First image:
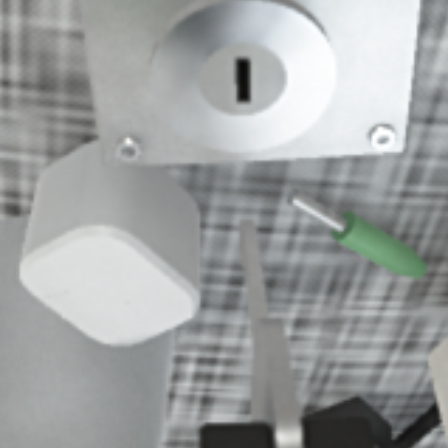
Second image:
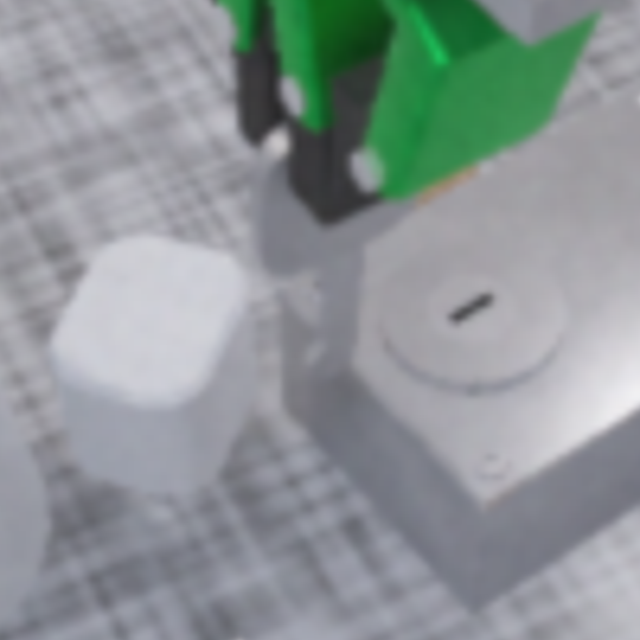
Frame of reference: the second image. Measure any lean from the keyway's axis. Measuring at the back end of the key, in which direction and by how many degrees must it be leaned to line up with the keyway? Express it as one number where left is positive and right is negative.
+3°
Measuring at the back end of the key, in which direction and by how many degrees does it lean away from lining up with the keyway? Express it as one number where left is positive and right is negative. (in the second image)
-3°
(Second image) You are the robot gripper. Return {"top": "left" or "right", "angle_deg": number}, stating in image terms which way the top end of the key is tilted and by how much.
{"top": "right", "angle_deg": 3}
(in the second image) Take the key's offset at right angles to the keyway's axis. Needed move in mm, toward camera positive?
-18.5 mm
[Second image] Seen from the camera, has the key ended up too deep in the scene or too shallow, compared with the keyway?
Too shallow
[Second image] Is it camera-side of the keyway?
Yes.
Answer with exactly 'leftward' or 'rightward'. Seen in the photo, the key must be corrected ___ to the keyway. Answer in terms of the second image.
rightward
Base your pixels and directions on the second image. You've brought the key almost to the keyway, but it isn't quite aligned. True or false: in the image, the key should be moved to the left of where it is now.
False
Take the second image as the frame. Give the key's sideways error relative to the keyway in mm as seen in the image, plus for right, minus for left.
-22.9 mm
